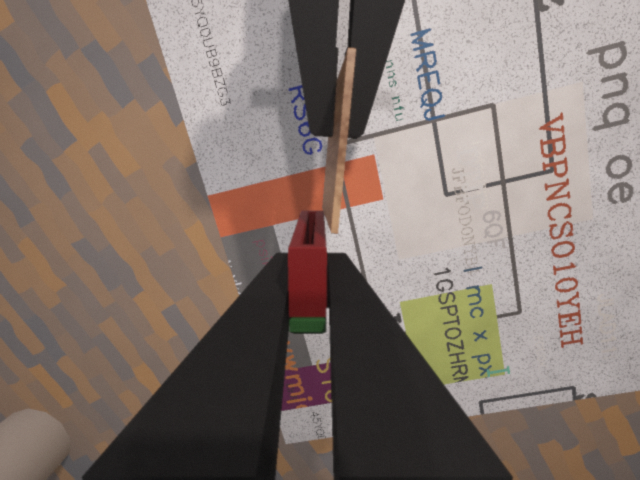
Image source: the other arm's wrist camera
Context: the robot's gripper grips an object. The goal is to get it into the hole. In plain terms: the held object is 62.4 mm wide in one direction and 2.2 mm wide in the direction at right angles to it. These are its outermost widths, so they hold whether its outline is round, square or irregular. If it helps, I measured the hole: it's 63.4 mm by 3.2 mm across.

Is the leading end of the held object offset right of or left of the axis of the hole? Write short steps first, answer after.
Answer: Leading end at (328, 218), hole at (310, 224)
Gap along the axis ≈ 2.2 mm
Pushed straight in, it lands at (328, 224)
Its miss has a component of 17.7 px right
Scale that way ≈ 2.63 px/mm
Offset = 17.7 / 2.63 = 6.7 mm
So: Right

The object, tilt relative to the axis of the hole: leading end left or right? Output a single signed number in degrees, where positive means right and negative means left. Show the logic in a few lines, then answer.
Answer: Leading end at (328, 218)
50 mm back along its center line: (340, 77)
If it were straight, that would be at (329, 76)
The difference has a component of 12.0 px right
At about 2.86 px/mm, that's 12.0 / 2.86 = 4.2 mm
Its rear end leans asin(4.2 / 50) = 5° that way, so its leading end points left
So: -5

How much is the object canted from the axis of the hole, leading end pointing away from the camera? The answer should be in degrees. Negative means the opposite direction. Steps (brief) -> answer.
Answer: Leading end at (328, 218)
50 mm back along its center line: (340, 77)
If it were straight, that would be at (329, 76)
The difference has a component of 0.7 px farther from the camera
At about 0.63 px/mm, that's 0.7 / 0.63 = 1.1 mm
Its rear end leans asin(1.1 / 50) = 1° that way, so its leading end points closer to the camera
So: -1

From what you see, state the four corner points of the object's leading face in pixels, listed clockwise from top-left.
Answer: (322, 208), (326, 208), (338, 233), (330, 233)

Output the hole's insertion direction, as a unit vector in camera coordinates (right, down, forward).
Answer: [0.00, 0.97, 0.23]

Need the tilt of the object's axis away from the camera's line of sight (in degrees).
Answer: 82 degrees

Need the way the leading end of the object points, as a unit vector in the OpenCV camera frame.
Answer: [-0.08, 0.98, 0.20]
